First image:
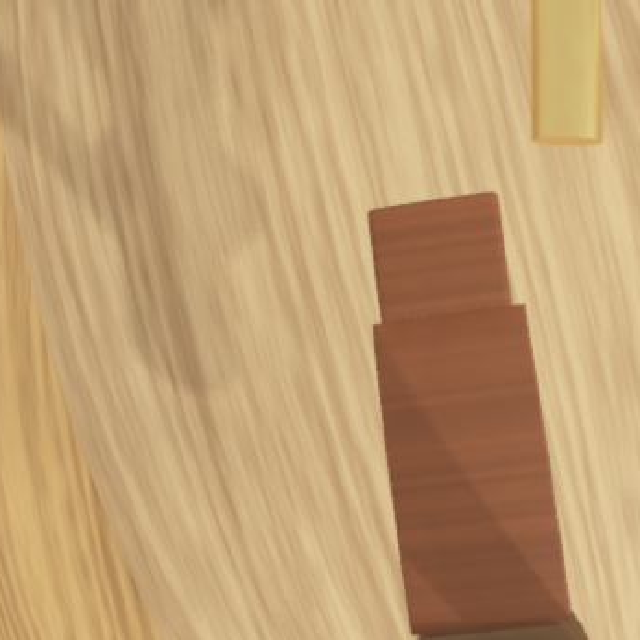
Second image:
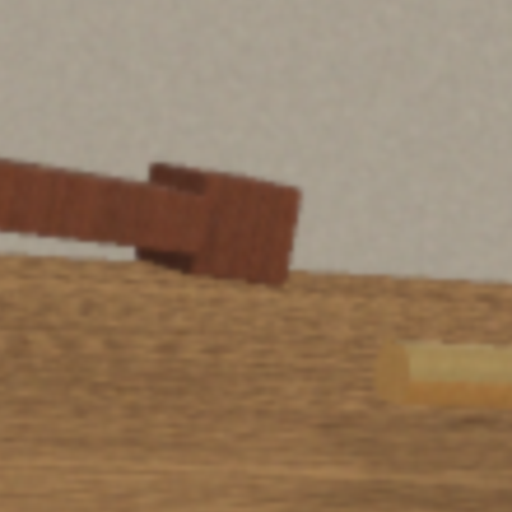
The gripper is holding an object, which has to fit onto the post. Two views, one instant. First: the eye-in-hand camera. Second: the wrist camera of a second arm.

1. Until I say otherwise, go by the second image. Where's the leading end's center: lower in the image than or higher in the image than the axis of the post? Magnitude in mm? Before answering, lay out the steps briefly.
Leading end at [265, 230], post at [392, 372]
Gap along the axis ≈ 9.3 mm
Pushed straight on, it lands at [347, 235]
Its miss has a component of 134.4 px up in the image
Scale that way ≈ 9.7 px/mm
Offset = 134.4 / 9.7 = 13.9 mm
Final answer: higher, 13.9 mm
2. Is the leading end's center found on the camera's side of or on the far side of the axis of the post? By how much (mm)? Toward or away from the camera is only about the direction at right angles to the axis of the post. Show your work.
The second image: leading end at [265, 230], post at [392, 372]
The first image: leading end at [436, 207], post at [567, 141]
Let g be the gap along the axis, d the offset away from the second image's camera, and s the offset downward in the second image
s ≈ -13.8 mm
In the second image it looks 13.7 mm out along the axis: 0.91 g + 0.42 d + 0.01 s = 13.7
In the first image it looks -13.5 mm across the axis (right is positive): -1.0 d + 0.03 s = -13.5
Solving: g = 9.2 mm, d = 13.1 mm
Final answer: far side, 13.1 mm
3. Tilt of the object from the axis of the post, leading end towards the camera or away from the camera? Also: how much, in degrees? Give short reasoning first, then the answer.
Leading end at [265, 230]
20 mm back along its center line: [94, 206]
If it were straight, that would be at [83, 220]
The difference has a component of 8.3 px towards the camera
At about 3.15 px/mm, that's 8.3 / 3.15 = 2.6 mm
Its rear end leans asin(2.6 / 20) = 7° that way, so its leading end points away from the camera
Final answer: away, 7°
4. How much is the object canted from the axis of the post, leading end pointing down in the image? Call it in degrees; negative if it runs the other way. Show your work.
Leading end at [265, 230]
20 mm back along its center line: [94, 206]
If it were straight, that would be at [83, 220]
The difference has a component of 13.5 px up in the image
At about 9.88 px/mm, that's 13.5 / 9.88 = 1.4 mm
Its rear end leans asin(1.4 / 20) = 4° that way, so its leading end points down in the image
Final answer: 4
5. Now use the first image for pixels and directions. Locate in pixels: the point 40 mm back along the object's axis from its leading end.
[485, 572]
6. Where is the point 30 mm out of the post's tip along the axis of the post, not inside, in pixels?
[565, 380]
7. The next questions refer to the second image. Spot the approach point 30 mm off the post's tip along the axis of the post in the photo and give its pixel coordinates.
[111, 361]
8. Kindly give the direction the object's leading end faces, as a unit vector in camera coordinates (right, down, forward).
[0.88, 0.12, 0.47]
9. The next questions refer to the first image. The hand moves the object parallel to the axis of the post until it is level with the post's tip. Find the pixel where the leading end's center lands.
[436, 121]
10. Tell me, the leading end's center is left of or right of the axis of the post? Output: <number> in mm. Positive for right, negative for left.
-14.6
